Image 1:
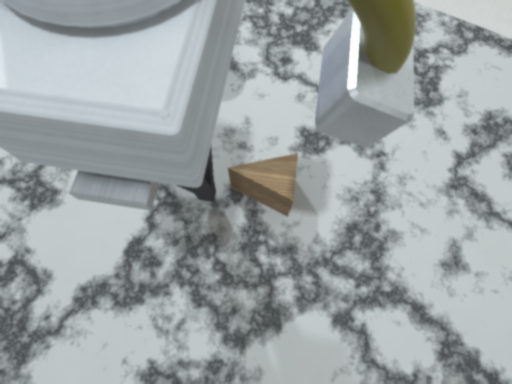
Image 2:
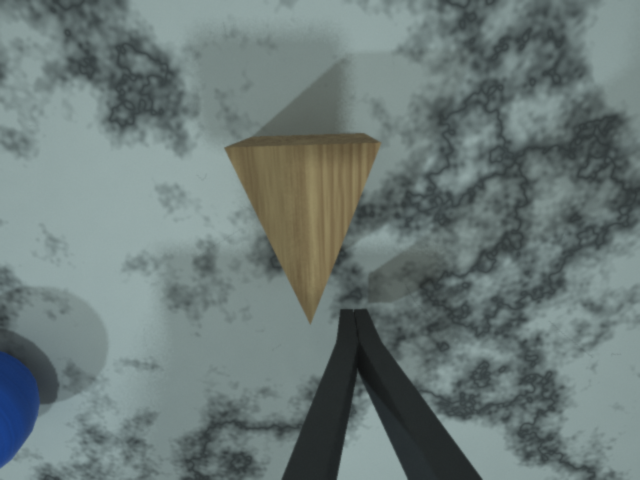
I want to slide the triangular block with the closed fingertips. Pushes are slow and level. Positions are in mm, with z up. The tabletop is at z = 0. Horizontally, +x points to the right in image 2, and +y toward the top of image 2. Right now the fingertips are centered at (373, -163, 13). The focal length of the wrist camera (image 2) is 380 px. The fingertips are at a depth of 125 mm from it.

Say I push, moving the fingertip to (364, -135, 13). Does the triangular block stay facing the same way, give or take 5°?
No
